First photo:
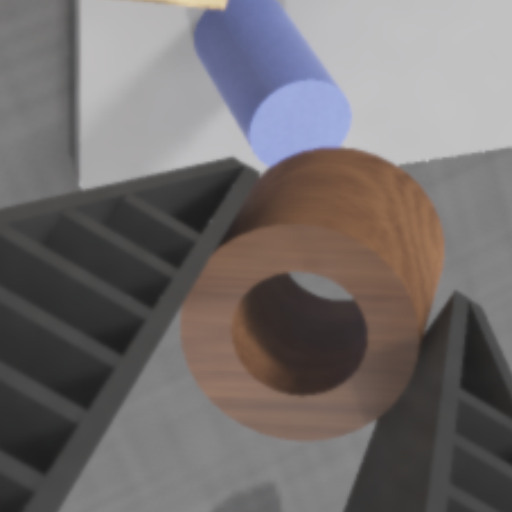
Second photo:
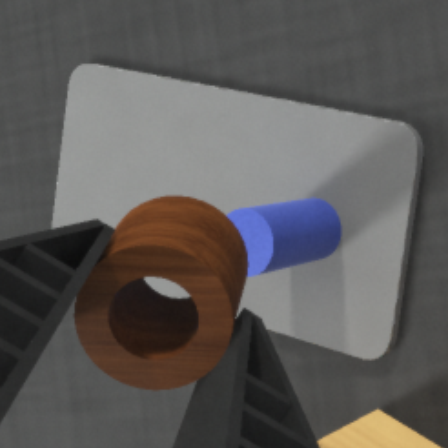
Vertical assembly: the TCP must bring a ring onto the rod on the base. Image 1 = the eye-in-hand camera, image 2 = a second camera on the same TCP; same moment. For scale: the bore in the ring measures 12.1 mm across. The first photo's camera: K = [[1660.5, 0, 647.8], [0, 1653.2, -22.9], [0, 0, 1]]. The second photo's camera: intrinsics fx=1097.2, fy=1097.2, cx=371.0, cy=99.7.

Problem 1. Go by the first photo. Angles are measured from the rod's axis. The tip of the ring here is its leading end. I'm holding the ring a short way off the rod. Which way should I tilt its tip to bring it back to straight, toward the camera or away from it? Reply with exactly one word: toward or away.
toward
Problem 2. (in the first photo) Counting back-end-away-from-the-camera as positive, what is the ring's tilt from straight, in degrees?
-25 degrees
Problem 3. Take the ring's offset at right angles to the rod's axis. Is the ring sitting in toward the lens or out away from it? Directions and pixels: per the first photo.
in
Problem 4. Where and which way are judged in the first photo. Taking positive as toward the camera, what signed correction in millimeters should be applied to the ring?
-1 mm
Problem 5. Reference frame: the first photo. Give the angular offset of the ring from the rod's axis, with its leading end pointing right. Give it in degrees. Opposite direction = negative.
20
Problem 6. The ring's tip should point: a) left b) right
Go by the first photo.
a
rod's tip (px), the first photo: (301, 126)
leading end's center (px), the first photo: (339, 244)
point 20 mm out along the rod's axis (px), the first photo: (363, 223)
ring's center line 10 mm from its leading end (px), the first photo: (320, 288)
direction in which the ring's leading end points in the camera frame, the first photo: [0.00, -0.25, 0.97]
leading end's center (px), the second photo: (178, 261)
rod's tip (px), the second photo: (244, 242)
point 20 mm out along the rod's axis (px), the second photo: (169, 257)
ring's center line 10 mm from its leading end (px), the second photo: (166, 289)
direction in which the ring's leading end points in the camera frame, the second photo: [0.00, -0.25, 0.97]
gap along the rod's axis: 22 mm
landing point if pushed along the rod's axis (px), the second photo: (261, 244)
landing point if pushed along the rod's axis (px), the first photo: (271, 134)
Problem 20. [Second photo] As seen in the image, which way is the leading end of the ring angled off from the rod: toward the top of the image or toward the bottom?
top
